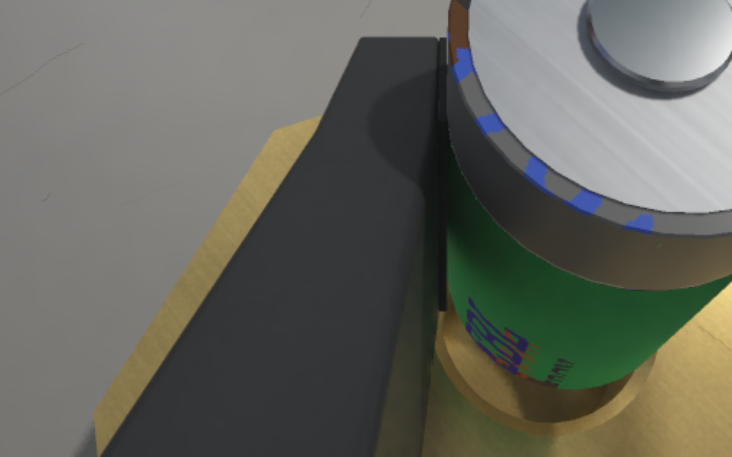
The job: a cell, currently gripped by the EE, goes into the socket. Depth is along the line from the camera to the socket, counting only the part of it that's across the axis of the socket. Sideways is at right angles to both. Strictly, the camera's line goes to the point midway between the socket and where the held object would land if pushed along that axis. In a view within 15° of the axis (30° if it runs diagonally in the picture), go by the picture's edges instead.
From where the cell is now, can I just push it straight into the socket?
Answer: Yes. It's lined up and straight, so slide it straight in.
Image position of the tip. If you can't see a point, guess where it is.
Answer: [561, 264]
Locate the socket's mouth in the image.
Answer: [543, 305]
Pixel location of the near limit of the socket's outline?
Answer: [500, 408]
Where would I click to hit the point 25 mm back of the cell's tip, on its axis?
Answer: [588, 199]
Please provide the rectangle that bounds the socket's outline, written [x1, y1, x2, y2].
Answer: [440, 206, 648, 420]
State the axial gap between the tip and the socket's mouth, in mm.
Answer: 23
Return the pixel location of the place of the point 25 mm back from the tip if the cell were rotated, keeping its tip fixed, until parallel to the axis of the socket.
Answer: [588, 200]
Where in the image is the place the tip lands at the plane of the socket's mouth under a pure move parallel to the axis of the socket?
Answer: [544, 305]
